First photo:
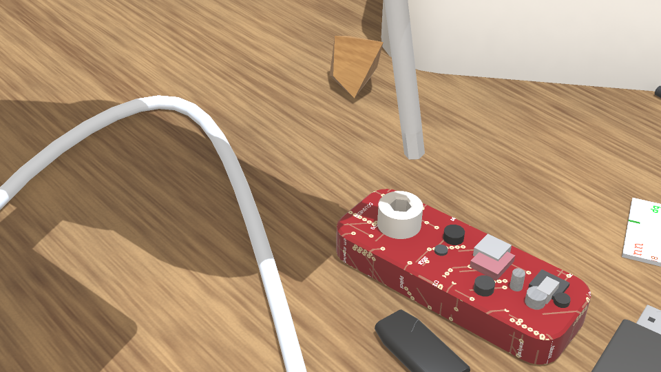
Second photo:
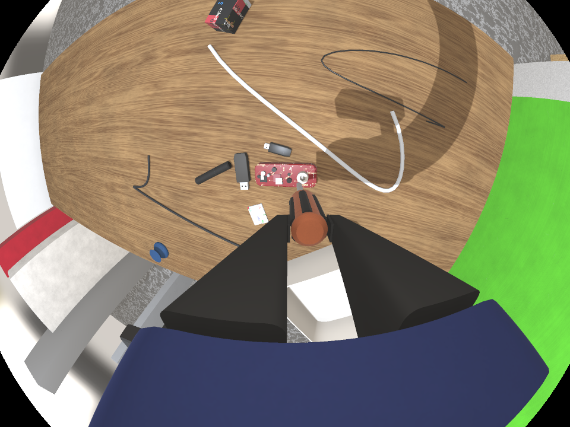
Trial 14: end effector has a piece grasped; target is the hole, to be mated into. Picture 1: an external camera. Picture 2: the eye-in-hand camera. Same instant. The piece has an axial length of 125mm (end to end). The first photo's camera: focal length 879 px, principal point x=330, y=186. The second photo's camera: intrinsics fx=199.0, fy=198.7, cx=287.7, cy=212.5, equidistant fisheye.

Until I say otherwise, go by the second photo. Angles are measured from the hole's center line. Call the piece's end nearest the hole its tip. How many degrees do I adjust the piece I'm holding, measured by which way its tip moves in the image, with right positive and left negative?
7°
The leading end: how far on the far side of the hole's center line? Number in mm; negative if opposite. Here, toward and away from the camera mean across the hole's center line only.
2.4
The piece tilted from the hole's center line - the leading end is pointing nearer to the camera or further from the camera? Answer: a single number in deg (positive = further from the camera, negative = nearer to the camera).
7
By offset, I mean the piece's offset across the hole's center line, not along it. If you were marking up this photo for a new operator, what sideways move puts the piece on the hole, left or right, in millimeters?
Right, 2.0 mm
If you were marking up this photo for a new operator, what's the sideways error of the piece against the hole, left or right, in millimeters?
Left, 2.0 mm
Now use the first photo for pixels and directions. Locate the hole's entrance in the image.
x=400, y=204
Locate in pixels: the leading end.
x=414, y=154
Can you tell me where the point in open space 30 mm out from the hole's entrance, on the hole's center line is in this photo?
x=406, y=128
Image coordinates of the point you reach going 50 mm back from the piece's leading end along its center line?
x=397, y=9
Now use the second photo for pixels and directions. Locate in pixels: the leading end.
x=298, y=184
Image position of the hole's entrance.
x=302, y=178
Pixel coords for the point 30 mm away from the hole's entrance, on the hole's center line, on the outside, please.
x=300, y=185
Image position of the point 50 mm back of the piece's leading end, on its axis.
x=301, y=196
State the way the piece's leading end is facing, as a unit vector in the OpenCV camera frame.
[0.00, -0.36, 0.93]
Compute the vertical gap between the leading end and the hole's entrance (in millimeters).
20.1 mm
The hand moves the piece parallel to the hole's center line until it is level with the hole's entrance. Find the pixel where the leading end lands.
x=300, y=179
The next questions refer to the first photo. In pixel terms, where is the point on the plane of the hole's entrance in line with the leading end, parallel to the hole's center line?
x=410, y=204
